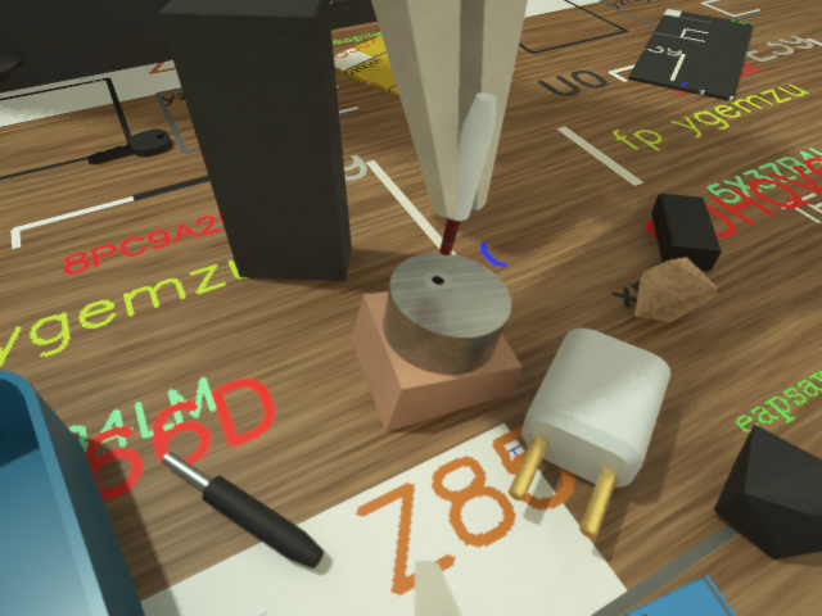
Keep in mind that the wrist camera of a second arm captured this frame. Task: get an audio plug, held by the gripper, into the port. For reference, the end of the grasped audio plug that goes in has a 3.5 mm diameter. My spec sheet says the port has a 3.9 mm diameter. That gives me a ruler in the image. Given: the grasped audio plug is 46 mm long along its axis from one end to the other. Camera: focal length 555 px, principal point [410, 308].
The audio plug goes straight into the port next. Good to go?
Yes. It's lined up and straight, so push it straight in.
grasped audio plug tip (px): [444, 253]
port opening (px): [437, 280]
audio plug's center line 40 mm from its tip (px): [480, 121]
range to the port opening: 16.6 cm
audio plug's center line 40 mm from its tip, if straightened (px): [480, 121]
